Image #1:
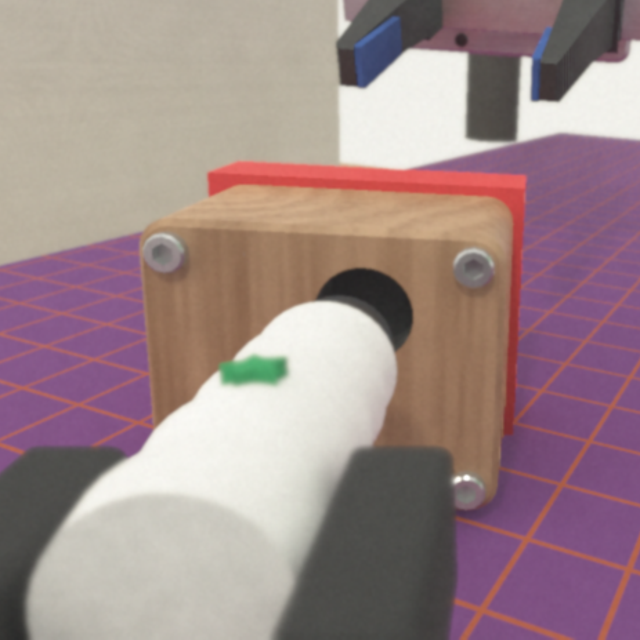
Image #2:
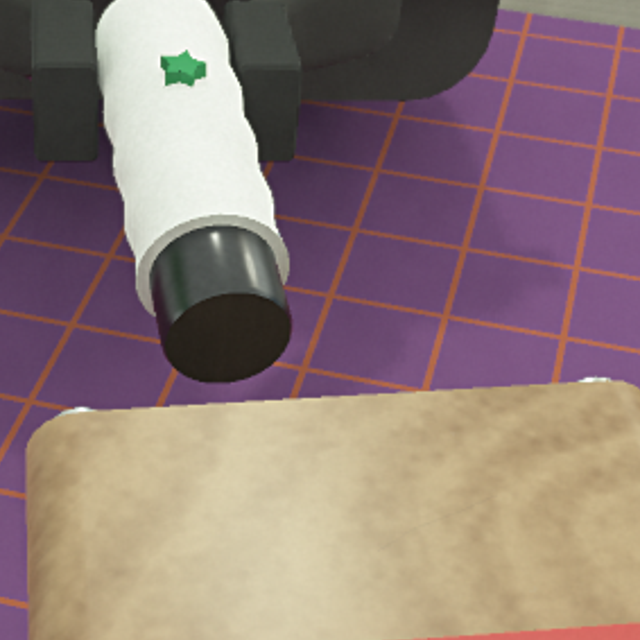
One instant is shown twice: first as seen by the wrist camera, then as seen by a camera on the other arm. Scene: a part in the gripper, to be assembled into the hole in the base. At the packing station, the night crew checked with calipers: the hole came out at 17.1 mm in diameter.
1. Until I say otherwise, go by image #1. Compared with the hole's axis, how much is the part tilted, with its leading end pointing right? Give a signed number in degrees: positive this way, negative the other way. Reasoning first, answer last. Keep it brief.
Leading end at (340, 346)
50 mm back along its center line: (207, 551)
If it were straight, that would be at (162, 612)
The difference has a component of 50.0 px right
At about 13.67 px/mm, that's 50.0 / 13.67 = 3.7 mm
Its tail end leans asin(3.7 / 50) = 4° that way, so its leading end points left
So: -4

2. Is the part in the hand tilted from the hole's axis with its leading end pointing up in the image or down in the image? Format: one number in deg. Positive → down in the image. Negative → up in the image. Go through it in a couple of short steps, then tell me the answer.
Leading end at (340, 346)
50 mm back along its center line: (207, 551)
If it were straight, that would be at (162, 612)
The difference has a component of 57.4 px up in the image
At about 11.8 px/mm, that's 57.4 / 11.8 = 4.9 mm
Its tail end leans asin(4.9 / 50) = 6° that way, so its leading end points down in the image
So: 6

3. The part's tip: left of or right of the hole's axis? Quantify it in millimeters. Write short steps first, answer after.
Leading end at (340, 346), hole at (363, 315)
Gap along the axis ≈ 22.1 mm
Pushed straight in, it lands at (374, 295)
Its miss has a component of 12.2 px right
Scale that way ≈ 5.86 px/mm
Offset = 12.2 / 5.86 = 2.1 mm
So: right, 2.1 mm

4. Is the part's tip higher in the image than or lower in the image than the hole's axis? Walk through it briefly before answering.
Leading end at (340, 346), hole at (363, 315)
Gap along the axis ≈ 22.1 mm
Pushed straight in, it lands at (374, 295)
Its miss has a component of 19.7 px up in the image
Scale that way ≈ 5.54 px/mm
Offset = 19.7 / 5.54 = 3.6 mm
So: higher
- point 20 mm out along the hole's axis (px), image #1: (331, 363)
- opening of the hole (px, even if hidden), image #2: (268, 502)
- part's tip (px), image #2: (228, 339)
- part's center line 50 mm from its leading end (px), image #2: (164, 70)
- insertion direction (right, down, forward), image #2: [0.11, 0.72, -0.68]
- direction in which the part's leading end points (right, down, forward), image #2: [0.17, 0.78, -0.60]
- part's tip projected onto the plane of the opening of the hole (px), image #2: (251, 478)

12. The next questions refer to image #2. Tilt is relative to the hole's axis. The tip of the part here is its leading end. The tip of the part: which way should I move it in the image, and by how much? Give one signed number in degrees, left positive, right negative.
3°

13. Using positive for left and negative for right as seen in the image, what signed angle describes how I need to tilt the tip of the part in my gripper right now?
3°
